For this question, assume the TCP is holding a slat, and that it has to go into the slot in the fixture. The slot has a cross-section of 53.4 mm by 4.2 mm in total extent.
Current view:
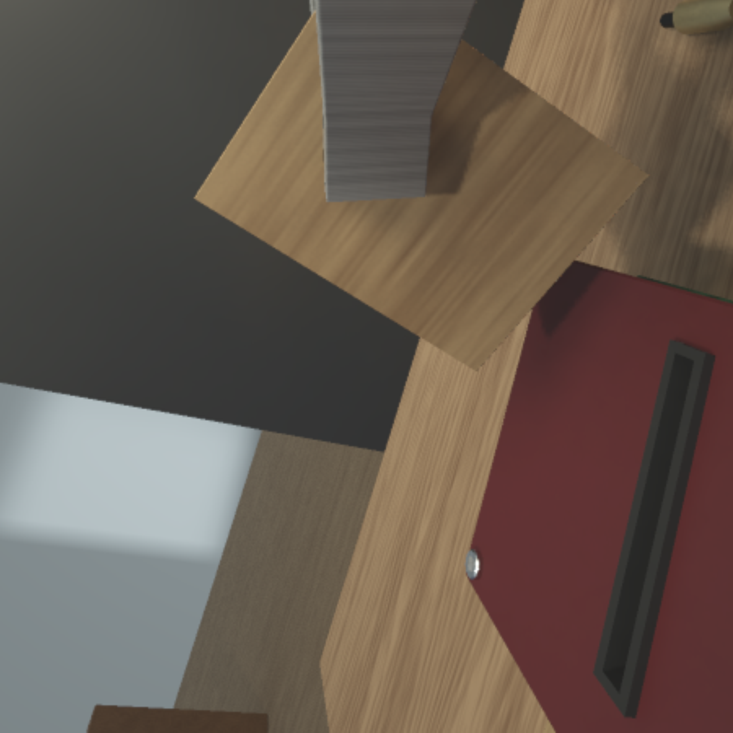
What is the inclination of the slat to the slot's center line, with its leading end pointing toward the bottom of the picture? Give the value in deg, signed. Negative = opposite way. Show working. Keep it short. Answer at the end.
Leading end at (556, 274)
50 mm back along its center line: (347, 136)
If it were straight, that would be at (317, 205)
The difference has a component of 75.1 px toward the top of the picture
At about 5.35 px/mm, that's 75.1 / 5.35 = 14.0 mm
Its tail end leans asin(14.0 / 50) = 16° that way, so its leading end points toward the bottom of the picture
Answer: +16
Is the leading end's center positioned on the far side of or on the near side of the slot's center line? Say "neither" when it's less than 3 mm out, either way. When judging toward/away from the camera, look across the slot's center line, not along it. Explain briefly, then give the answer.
Leading end at (556, 274), slot at (648, 514)
Gap along the axis ≈ 16.2 mm
Pushed straight in, it lands at (622, 294)
Its miss has a component of 44.1 px to the far side
Scale that way ≈ 3.96 px/mm
Offset = 44.1 / 3.96 = 11.1 mm
Answer: far side
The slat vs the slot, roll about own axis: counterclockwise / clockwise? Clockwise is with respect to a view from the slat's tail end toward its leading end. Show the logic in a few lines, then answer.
Across its leading end, its midline runs from (475, 366) to (645, 172)
Matched to the slot, that would run from (490, 394) to (616, 164)
So it's rolled about 24° clockwise
Answer: clockwise
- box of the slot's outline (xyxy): [602, 352, 694, 693]
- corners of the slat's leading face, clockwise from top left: (641, 169), (649, 175), (476, 371), (474, 361)
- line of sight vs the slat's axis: 61°
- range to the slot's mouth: 12.1 cm
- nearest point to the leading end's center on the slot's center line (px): (567, 500)
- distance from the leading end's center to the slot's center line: 38.3 mm
